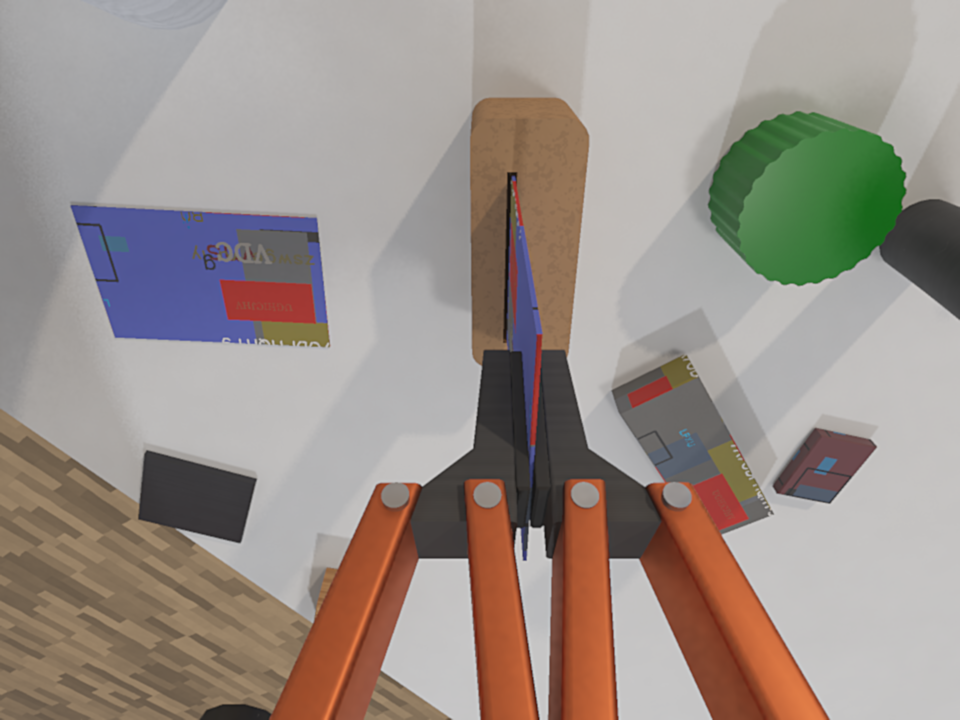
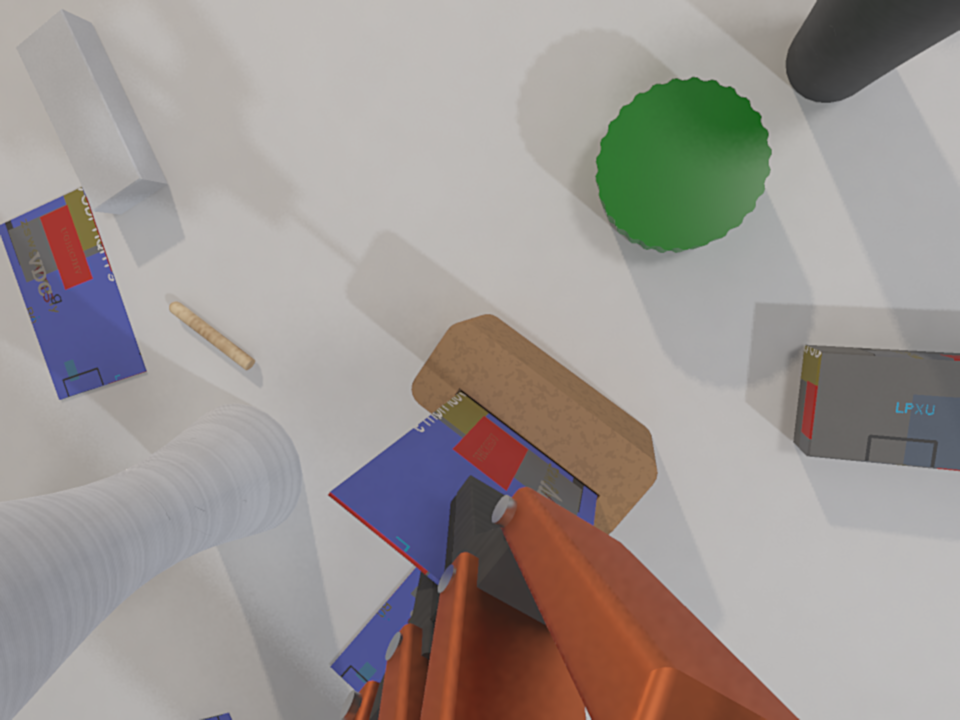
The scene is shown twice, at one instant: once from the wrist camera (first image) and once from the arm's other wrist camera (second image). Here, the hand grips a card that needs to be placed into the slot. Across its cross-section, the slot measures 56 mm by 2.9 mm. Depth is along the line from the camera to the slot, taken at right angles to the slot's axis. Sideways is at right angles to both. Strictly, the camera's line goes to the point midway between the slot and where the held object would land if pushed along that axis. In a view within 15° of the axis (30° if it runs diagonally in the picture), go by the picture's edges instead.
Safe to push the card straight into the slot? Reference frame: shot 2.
Yes. It's lined up and straight, so slide it straight in.
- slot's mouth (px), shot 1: [509, 265]
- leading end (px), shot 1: [510, 265]
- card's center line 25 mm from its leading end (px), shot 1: [514, 304]
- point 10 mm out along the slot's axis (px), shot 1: [511, 279]
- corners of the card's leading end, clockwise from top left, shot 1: [511, 181], [514, 181], [509, 337], [507, 337]
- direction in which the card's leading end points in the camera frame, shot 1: [0.00, -0.54, 0.84]
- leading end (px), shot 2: [526, 443]
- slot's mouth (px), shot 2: [526, 444]
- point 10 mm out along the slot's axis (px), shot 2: [520, 453]
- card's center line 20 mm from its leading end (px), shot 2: [515, 464]
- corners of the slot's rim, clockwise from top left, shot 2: [459, 387], [600, 495], [595, 502], [454, 394]
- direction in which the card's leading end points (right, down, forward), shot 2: [0.24, -0.14, 0.96]
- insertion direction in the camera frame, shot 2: [0.24, -0.14, 0.96]
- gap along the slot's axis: 0.3 mm
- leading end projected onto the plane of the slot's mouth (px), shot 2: [527, 443]
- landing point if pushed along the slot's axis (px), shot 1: [510, 265]
